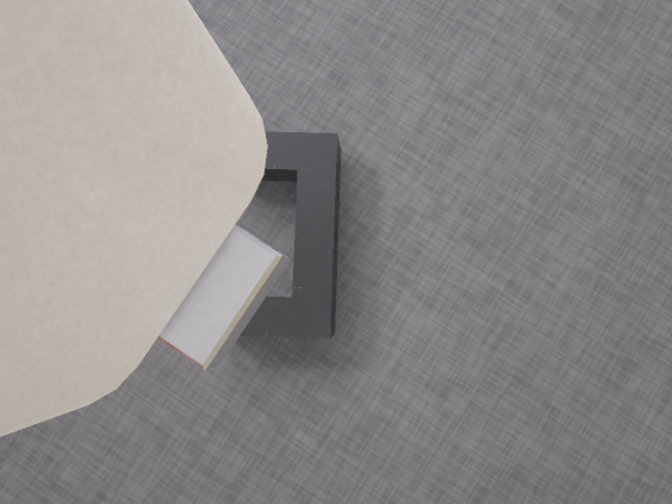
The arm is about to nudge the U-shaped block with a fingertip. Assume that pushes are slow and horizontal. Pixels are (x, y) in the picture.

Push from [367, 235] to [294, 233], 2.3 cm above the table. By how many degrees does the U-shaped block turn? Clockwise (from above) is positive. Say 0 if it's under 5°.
0
